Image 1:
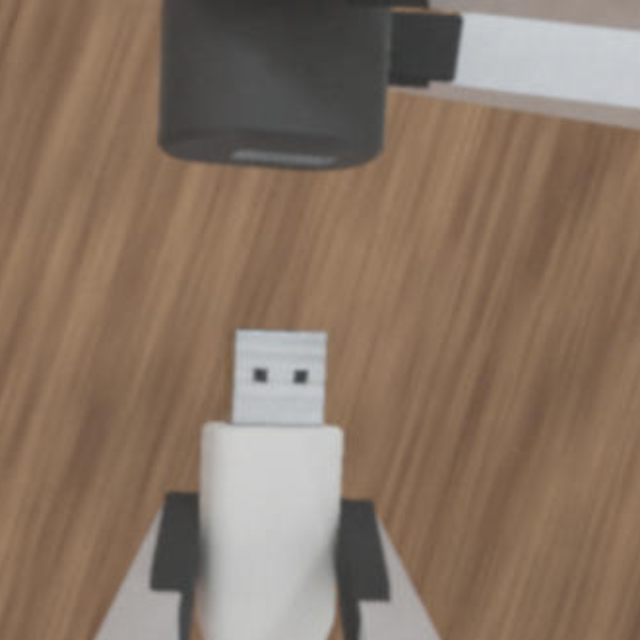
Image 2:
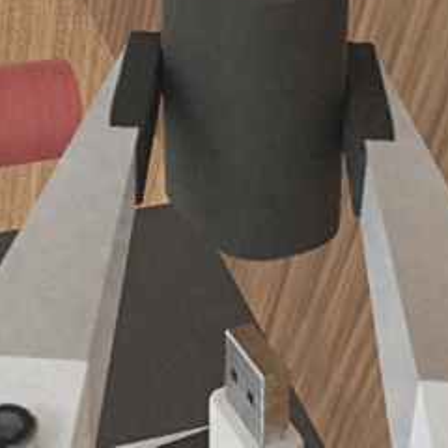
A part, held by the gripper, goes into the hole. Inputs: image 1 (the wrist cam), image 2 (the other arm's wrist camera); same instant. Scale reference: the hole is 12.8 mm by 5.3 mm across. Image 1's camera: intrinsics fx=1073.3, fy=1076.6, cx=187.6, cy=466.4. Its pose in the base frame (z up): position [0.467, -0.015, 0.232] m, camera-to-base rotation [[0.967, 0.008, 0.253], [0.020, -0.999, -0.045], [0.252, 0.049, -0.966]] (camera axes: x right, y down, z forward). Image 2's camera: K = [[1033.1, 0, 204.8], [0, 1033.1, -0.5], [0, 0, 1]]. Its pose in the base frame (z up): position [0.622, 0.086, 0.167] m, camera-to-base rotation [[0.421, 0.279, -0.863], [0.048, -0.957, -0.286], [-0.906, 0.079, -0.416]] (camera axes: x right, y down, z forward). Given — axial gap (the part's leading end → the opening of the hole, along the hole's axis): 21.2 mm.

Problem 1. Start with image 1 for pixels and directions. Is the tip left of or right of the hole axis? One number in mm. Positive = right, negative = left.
0
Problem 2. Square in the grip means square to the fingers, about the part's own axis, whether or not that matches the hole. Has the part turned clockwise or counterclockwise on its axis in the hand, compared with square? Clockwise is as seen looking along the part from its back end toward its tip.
Clockwise
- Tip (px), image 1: (276, 330)
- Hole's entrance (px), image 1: (284, 157)
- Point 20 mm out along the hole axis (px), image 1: (277, 320)
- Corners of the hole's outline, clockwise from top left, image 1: (229, 157), (241, 149), (340, 158), (324, 165)
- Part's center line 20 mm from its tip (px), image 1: (270, 487)
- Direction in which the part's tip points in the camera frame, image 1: [0.03, -0.99, -0.10]
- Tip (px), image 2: (256, 348)
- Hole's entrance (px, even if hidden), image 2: (258, 216)
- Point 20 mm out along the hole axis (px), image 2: (257, 341)
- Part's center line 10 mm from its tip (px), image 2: (256, 406)
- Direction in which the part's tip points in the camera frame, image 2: [0.00, -0.95, -0.31]
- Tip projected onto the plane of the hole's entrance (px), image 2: (258, 216)
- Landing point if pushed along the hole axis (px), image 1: (284, 157)
